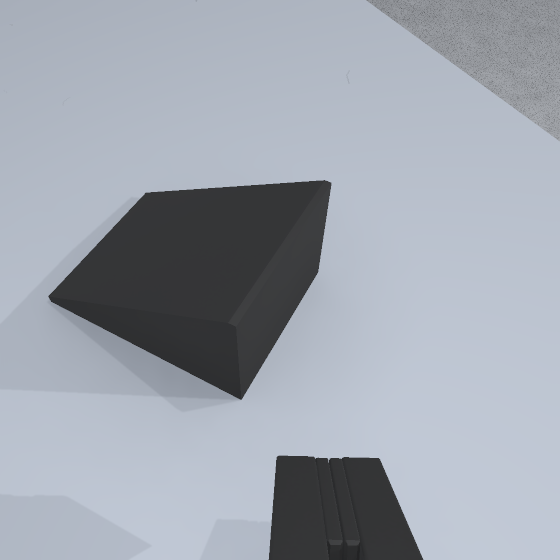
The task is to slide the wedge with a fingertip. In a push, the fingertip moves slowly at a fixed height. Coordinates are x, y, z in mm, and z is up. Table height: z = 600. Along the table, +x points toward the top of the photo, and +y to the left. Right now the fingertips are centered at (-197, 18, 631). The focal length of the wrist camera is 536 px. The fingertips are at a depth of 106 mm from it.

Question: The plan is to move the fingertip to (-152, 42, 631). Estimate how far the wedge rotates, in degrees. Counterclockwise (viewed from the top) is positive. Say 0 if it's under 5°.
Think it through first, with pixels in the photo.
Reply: The push goes from (326, 492) to (218, 298).
In the photo, it goes mostly up.
The center of mass is at (211, 273). Projected to the push's height, it's at (206, 235).
The push's line passes left of the center of mass.
Pushing up, left of the center of mass, turns it clockwise.
Answer: -8
